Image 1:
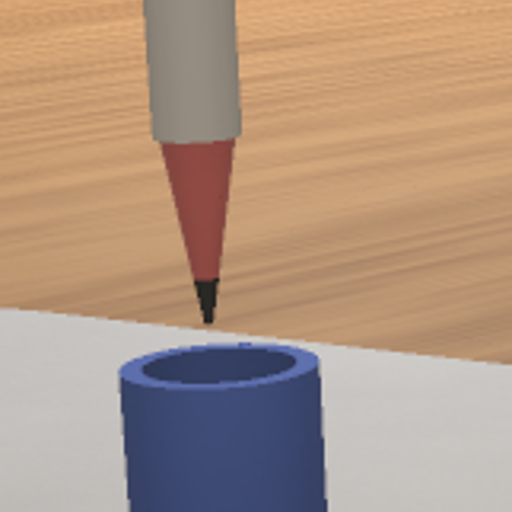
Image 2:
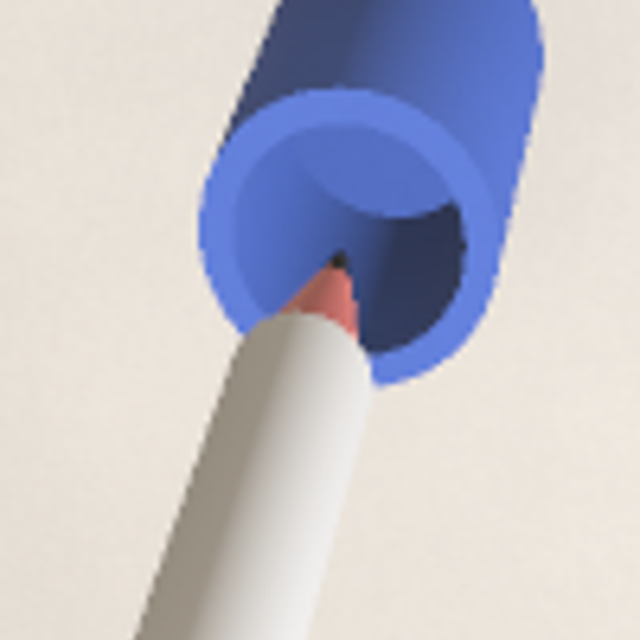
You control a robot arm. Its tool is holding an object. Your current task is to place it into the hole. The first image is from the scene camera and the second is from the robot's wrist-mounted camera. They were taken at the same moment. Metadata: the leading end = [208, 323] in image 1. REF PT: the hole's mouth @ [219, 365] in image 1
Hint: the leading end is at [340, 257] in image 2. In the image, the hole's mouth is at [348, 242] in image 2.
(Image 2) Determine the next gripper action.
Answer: It's lined up and straight, so push it straight in.

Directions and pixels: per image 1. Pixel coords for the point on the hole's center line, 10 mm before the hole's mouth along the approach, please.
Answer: [211, 250]

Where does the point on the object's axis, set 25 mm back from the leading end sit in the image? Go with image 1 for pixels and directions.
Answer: [190, 25]

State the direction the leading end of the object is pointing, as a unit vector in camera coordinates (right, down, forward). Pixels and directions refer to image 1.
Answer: [0.04, 0.94, 0.33]

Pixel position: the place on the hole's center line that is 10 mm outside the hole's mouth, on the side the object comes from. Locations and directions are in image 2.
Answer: [325, 316]

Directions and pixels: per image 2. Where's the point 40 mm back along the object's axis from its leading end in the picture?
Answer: [232, 604]

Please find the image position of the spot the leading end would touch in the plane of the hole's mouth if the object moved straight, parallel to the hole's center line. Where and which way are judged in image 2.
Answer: [349, 231]

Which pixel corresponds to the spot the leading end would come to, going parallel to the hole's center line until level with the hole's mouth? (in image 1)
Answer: [211, 365]
